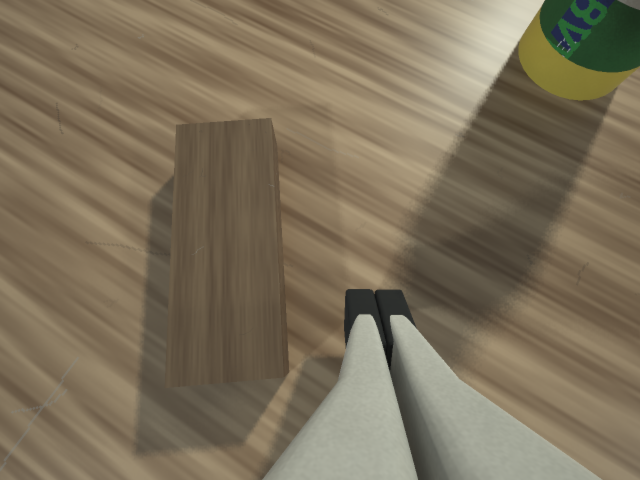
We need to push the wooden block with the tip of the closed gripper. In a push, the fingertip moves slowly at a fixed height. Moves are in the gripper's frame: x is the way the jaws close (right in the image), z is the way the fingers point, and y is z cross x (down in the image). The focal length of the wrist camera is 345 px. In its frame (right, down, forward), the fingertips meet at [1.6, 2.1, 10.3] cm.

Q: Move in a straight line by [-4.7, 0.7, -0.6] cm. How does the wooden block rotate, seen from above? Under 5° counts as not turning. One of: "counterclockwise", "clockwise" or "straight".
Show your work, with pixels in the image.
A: The push goes from [372, 309] to [211, 341].
In the image, it goes mostly left.
The center of mass is at [231, 245]. Projected to the push's height, it's at [228, 242].
The push's line passes below the center of mass.
Pushing left, below the center of mass, turns it clockwise.
Answer: clockwise
